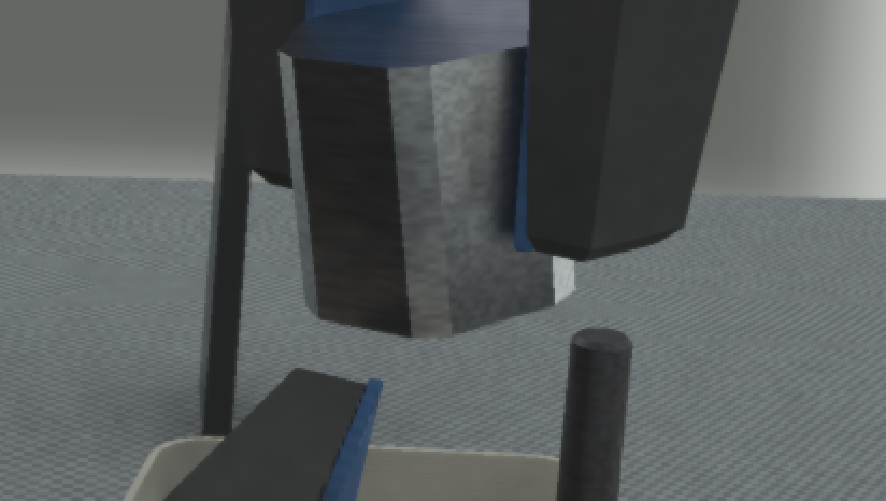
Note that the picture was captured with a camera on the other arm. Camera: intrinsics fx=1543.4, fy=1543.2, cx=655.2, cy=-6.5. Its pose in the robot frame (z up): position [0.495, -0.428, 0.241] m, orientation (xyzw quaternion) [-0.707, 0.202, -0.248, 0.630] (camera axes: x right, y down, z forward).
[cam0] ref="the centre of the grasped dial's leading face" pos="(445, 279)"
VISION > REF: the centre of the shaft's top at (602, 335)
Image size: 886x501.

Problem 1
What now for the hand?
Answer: Tilt the grasped dial's upper end 9° right and 8° to the far side, pivoting on its lower end. Move the grasped dial 14.3 mm right and 17.9 mm to the far side. Then guide it straight on.
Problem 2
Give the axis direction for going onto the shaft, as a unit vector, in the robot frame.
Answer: [0.00, 0.00, -1.00]
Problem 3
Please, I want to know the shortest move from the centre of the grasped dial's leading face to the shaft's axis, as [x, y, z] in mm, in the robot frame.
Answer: [21.8, 6.9, 0.0]
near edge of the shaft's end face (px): (603, 342)
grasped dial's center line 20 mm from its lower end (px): (426, 46)
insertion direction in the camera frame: [-0.10, 0.99, 0.08]
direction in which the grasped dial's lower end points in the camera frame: [0.05, 0.97, 0.22]
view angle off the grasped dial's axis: 67°
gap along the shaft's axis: 9.3 mm
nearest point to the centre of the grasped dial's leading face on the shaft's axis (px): (611, 240)
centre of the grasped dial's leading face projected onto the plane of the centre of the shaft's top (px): (436, 387)
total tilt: 12°
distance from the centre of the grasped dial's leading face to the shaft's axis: 22.9 mm
